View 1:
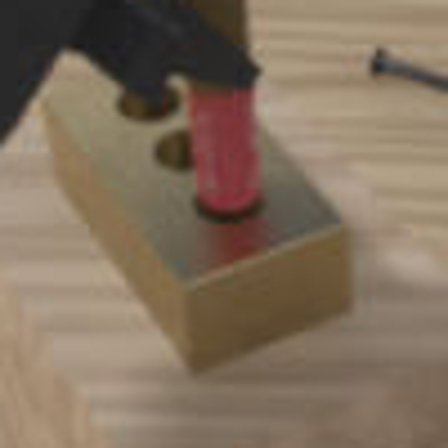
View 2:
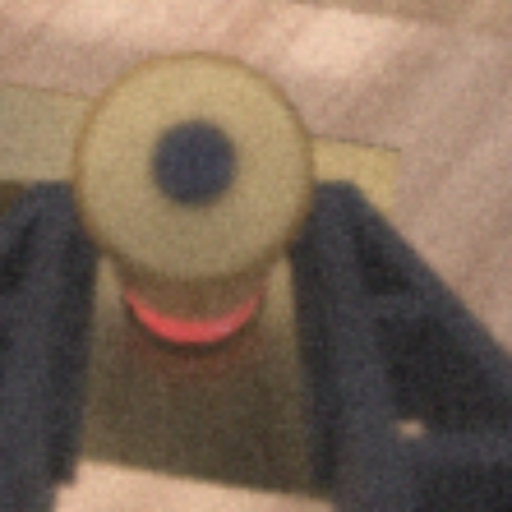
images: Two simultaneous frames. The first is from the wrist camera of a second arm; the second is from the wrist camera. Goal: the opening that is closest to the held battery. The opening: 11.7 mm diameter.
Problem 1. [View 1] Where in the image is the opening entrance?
(228, 200)
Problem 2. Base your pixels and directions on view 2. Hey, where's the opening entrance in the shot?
(193, 285)
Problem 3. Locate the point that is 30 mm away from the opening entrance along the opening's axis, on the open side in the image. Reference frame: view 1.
(212, 46)
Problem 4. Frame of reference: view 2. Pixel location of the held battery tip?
(193, 276)
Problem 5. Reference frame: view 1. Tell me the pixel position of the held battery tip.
(230, 191)
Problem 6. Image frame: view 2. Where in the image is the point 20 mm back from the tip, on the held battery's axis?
(193, 242)
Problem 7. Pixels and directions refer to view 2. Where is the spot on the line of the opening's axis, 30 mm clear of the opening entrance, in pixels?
(193, 231)
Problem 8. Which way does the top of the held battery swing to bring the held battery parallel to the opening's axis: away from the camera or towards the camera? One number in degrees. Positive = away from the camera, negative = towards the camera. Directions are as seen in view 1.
0
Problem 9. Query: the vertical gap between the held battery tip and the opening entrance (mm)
1.5
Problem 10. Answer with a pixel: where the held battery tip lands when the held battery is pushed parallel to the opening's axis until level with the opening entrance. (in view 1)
(231, 198)
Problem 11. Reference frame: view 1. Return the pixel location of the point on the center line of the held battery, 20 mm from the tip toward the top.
(220, 91)
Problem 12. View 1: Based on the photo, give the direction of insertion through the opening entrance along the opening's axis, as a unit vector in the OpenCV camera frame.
[0.05, 0.69, 0.72]
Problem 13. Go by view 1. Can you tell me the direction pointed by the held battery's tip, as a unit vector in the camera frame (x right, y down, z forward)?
[0.05, 0.69, 0.72]
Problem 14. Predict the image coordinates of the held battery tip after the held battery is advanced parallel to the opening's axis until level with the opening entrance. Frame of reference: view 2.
(193, 278)
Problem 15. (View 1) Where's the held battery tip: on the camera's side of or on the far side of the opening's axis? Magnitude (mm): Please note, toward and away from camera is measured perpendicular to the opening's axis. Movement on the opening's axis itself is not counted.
0.3 mm to the far side
